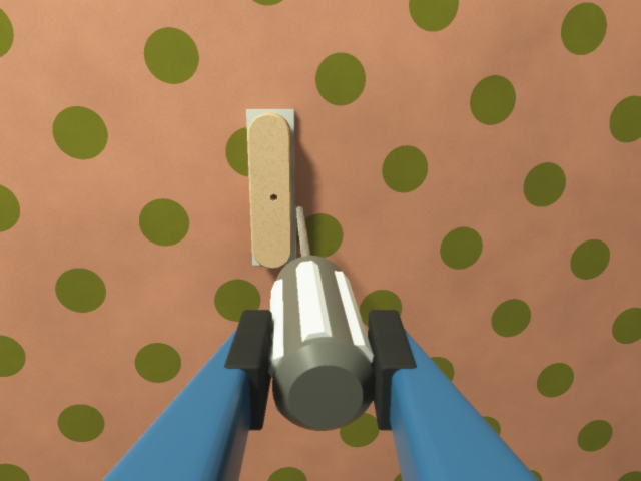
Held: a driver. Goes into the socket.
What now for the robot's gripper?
Swing the driver's tail end 4° left, pivoting on its leading end. Move the driver 11.2 mm left and 4.4 mm up in the image. Then push it straight in.
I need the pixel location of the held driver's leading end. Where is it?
(299, 209)
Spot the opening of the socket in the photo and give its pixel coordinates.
(274, 197)
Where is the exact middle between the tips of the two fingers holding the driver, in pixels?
(320, 337)
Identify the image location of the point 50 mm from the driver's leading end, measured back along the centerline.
(305, 247)
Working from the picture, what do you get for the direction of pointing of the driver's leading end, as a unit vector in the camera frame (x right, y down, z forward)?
[-0.07, -0.32, 0.95]
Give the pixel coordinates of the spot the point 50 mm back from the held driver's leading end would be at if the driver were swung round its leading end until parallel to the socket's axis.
(295, 244)
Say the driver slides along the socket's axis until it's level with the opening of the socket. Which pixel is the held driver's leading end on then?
(299, 207)
